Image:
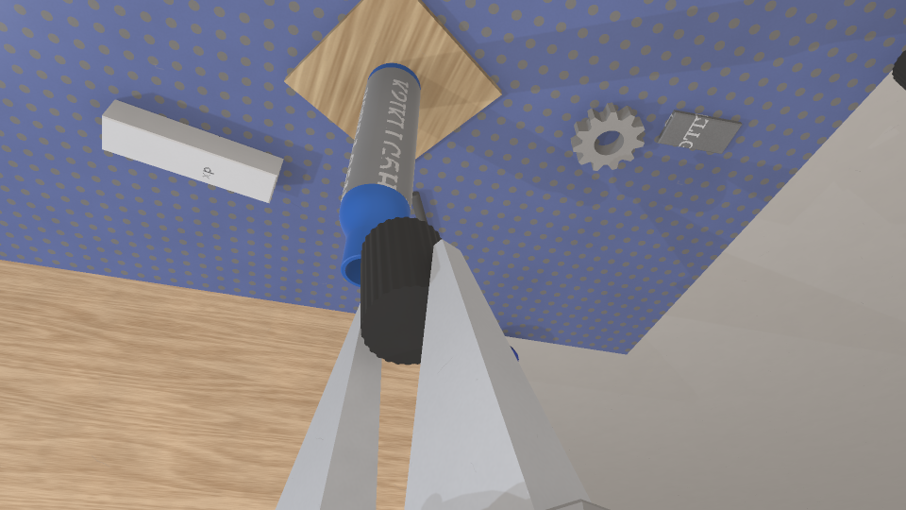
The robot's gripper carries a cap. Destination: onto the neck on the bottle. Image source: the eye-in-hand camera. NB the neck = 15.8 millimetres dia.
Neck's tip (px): (366, 272)
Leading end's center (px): (403, 253)
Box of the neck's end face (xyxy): [340, 255, 392, 288]
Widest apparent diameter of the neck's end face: 52 px
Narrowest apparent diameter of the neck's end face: 33 px
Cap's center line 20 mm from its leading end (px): (408, 296)
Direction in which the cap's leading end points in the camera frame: [-0.14, -0.53, 0.84]
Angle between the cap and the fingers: 17°
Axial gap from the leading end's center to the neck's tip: 0.5 cm
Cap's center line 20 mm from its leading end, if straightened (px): (398, 311)
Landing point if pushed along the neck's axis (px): (404, 241)
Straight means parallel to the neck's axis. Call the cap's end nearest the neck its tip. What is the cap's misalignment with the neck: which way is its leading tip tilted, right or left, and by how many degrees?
Left, 6 degrees
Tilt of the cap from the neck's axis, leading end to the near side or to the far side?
Far side
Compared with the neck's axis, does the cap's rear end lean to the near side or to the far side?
Near side
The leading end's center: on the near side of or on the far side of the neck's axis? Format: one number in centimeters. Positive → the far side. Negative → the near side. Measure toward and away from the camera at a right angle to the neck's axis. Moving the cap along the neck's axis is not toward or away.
-1.6
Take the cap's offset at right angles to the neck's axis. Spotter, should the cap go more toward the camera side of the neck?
No
